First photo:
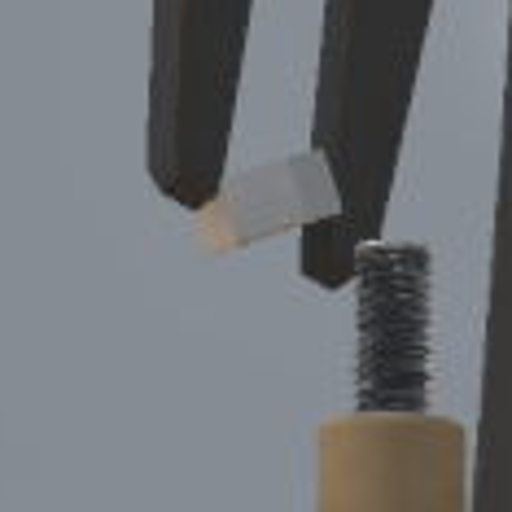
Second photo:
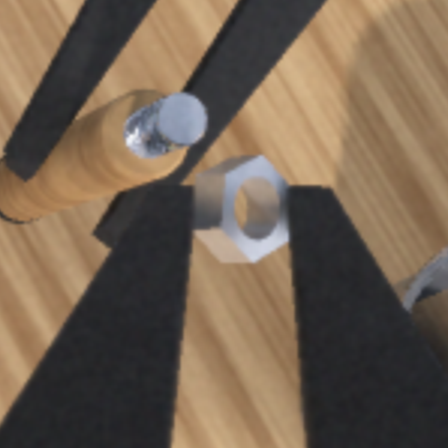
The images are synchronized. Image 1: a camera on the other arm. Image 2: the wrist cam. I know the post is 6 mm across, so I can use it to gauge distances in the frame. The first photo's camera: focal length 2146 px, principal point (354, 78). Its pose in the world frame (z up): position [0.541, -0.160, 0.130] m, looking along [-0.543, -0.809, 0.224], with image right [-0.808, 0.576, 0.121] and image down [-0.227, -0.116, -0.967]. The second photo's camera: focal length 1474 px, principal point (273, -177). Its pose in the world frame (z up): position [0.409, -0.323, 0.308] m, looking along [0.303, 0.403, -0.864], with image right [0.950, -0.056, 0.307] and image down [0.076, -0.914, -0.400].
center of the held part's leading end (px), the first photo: (274, 234)
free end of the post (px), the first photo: (393, 246)
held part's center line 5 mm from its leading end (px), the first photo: (254, 172)
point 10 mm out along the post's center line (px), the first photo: (395, 115)
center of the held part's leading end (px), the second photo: (224, 209)
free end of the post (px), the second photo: (182, 118)
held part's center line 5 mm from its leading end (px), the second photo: (256, 207)
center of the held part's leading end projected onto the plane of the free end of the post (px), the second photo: (218, 210)
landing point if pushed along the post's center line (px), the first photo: (274, 258)
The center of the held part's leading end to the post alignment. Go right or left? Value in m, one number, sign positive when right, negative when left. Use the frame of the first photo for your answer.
0.0089
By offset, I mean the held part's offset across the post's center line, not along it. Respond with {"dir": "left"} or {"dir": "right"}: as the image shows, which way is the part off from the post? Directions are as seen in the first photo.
{"dir": "left"}
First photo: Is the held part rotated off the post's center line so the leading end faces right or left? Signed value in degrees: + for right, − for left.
19
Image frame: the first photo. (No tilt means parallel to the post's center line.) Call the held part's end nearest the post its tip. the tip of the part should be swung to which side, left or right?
left
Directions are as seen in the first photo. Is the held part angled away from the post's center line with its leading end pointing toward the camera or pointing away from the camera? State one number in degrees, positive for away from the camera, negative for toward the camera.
11
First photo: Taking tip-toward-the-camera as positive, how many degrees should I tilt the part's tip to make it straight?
11 degrees
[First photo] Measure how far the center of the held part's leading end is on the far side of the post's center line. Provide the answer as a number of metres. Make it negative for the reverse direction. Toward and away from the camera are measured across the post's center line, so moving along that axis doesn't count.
0.0057
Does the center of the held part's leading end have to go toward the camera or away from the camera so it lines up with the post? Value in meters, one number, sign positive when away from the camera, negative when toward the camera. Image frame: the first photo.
-0.0057
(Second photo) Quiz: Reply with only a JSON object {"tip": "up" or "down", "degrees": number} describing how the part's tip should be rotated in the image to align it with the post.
{"tip": "down", "degrees": 9}
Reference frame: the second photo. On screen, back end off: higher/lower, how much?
Lower, 9°
